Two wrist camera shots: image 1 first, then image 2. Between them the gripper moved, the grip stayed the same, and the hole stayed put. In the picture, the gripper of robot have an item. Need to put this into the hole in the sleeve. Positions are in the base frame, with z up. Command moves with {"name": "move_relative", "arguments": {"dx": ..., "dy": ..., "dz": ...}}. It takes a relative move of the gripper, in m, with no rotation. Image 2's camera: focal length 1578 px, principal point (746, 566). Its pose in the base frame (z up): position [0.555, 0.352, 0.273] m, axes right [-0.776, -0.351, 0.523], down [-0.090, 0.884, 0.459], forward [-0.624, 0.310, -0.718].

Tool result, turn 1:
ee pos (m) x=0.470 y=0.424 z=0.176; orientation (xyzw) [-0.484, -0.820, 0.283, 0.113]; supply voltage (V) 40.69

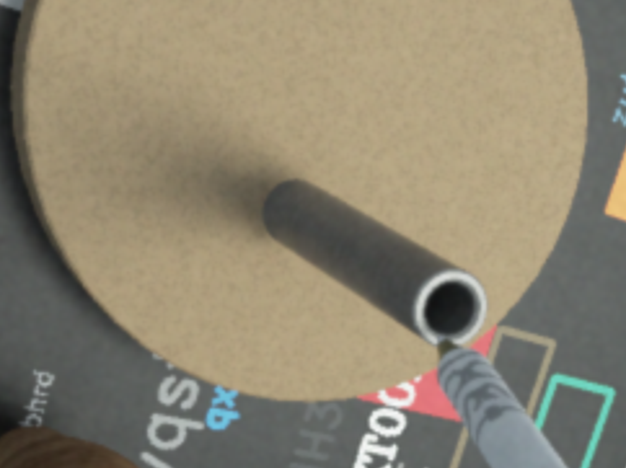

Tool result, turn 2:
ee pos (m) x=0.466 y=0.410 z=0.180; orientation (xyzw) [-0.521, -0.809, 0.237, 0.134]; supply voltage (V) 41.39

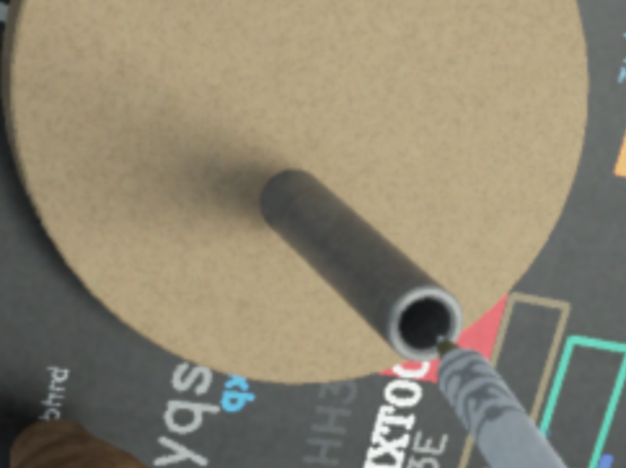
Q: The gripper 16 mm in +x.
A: {"name": "move_relative", "arguments": {"dx": 0.016, "dy": 0.000, "dz": 0.000}}
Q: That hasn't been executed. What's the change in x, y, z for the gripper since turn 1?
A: x=-0.004 y=-0.014 z=0.004
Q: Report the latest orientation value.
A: [-0.521, -0.809, 0.237, 0.134]
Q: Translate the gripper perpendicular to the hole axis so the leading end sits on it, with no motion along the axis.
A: {"name": "move_relative", "arguments": {"dx": 0.000, "dy": 0.000, "dz": 0.000}}
